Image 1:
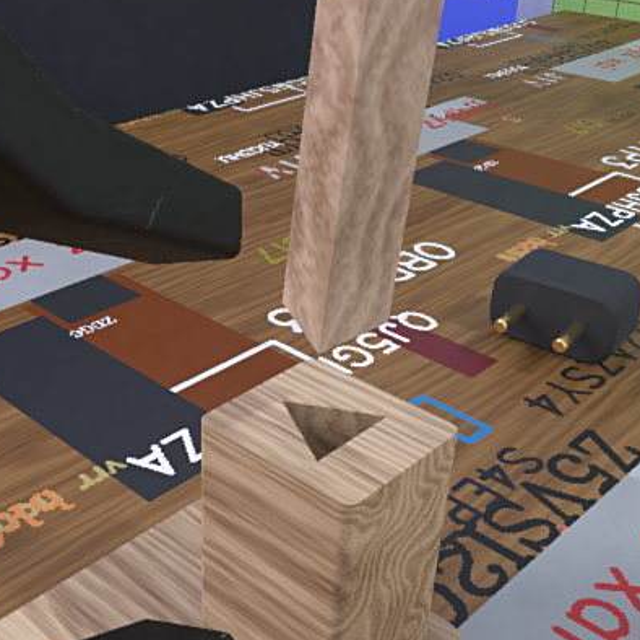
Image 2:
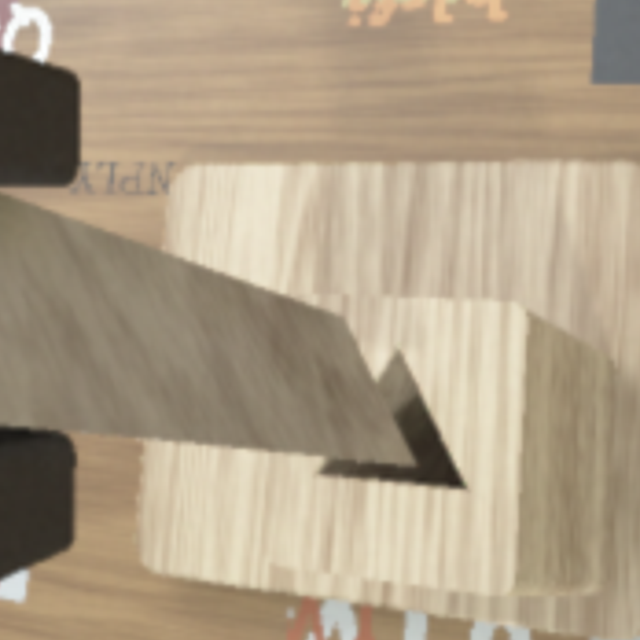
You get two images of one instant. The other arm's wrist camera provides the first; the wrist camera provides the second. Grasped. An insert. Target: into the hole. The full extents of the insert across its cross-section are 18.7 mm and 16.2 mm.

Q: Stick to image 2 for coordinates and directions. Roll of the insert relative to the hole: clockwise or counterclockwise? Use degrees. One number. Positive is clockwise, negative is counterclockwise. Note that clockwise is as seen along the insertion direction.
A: 0
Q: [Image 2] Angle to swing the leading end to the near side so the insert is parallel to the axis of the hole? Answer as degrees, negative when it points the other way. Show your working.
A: If it were straight, the insert would be seen about 21° from end-on
It's seen about 17° from end-on
Its back end leans 21 - 17 = 4° to the near side, so its leading end points to the far side
So: 4
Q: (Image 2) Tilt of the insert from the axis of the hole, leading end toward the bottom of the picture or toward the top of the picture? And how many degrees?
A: up, 1 deg
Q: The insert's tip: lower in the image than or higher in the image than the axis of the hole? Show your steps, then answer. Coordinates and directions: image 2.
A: Leading end at (340, 411), hole at (392, 436)
Gap along the axis ≈ 18.5 mm
Pushed straight in, it lands at (393, 424)
Its miss has a component of 11.5 px toward the top of the picture
Scale that way ≈ 8.07 px/mm
Offset = 11.5 / 8.07 = 1.4 mm
So: higher
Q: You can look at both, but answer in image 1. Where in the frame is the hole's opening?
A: (328, 423)
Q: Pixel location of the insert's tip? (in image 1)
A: (329, 329)
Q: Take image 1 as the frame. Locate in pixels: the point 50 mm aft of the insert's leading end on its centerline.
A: (372, 24)
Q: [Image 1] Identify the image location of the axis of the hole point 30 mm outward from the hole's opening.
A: (340, 270)
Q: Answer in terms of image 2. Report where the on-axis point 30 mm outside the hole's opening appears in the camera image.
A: (301, 414)
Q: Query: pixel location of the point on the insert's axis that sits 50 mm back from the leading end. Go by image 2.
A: (168, 378)
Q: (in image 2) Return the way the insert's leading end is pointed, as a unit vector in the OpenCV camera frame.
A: [0.47, 0.21, 0.86]
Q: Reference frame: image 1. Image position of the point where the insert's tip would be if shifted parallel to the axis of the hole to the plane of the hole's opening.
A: (322, 420)
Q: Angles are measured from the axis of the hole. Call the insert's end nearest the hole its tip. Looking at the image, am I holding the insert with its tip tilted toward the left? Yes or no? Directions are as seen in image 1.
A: Yes
